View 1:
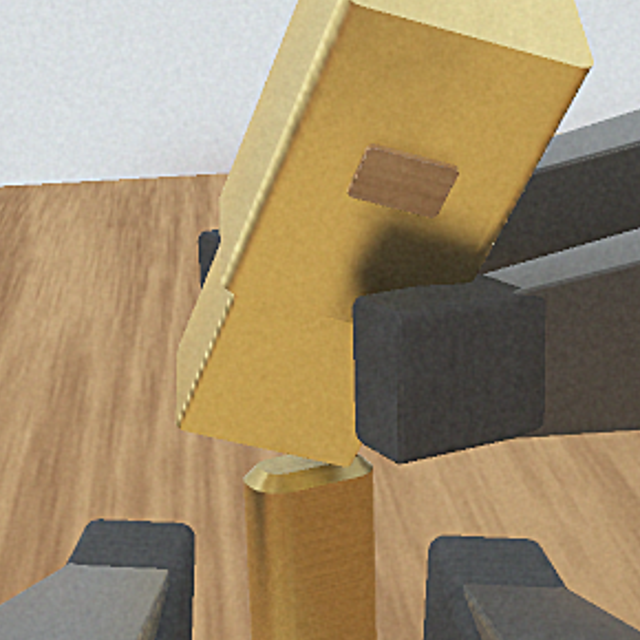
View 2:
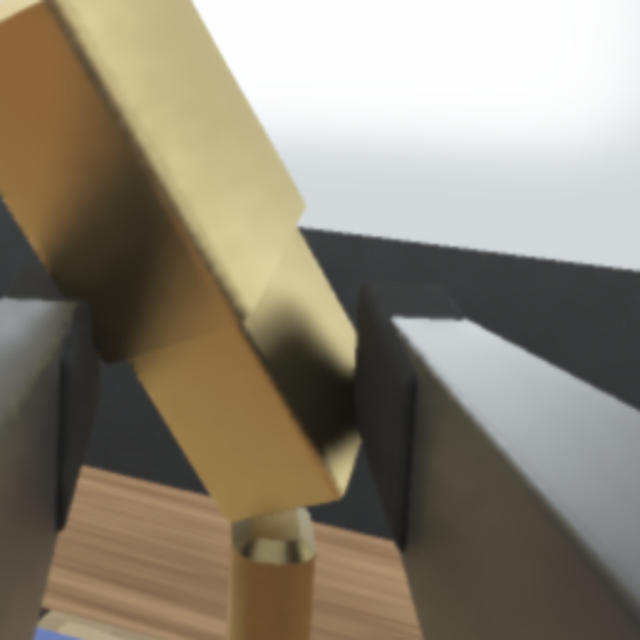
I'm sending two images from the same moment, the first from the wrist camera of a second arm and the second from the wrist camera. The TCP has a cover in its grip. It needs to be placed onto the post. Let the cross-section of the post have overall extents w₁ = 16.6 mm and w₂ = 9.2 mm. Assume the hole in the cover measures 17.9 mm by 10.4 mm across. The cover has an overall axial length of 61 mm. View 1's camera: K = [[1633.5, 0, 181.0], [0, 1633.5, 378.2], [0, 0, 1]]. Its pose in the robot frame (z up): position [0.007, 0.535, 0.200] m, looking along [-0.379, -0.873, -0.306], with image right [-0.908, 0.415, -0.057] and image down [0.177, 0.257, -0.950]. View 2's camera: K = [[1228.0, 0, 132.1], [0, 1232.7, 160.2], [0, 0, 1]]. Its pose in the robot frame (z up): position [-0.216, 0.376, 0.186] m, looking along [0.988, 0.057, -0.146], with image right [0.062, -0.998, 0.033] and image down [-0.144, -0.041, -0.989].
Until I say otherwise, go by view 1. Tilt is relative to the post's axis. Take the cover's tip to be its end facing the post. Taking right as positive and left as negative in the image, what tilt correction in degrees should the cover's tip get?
21°
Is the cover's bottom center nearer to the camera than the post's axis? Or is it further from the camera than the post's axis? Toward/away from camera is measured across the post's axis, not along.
Further
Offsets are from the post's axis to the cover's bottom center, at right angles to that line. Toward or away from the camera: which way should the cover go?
Toward the camera
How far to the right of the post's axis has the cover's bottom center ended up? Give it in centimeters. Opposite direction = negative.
-0.54
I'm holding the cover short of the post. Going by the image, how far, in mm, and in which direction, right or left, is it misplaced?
5.4 mm, left
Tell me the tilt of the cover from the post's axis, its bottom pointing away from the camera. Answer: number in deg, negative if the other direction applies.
25
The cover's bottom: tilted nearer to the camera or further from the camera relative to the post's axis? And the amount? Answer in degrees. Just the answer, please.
Further, 25 degrees
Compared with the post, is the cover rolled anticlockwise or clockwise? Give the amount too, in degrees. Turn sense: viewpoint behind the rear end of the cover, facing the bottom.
Clockwise, 22 degrees
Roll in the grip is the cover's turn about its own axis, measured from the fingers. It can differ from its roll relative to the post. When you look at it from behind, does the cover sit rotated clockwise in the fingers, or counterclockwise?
clockwise
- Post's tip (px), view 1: [307, 459]
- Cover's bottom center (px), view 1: [262, 407]
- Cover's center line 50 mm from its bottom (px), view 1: [416, 79]
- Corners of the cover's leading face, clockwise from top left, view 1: [176, 346], [344, 385], [351, 470], [174, 430]
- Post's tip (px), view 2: [273, 514]
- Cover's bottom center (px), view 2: [306, 447]
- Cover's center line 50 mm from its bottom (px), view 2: [92, 79]
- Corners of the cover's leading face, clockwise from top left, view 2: [276, 404], [383, 375], [344, 500], [224, 525]
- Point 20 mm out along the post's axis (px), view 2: [282, 344]
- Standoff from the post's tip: 0.66 cm
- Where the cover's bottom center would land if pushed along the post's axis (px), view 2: [303, 501]
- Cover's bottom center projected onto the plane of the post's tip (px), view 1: [264, 456]
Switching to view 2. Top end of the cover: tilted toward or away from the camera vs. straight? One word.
toward
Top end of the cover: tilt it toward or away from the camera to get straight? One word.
away
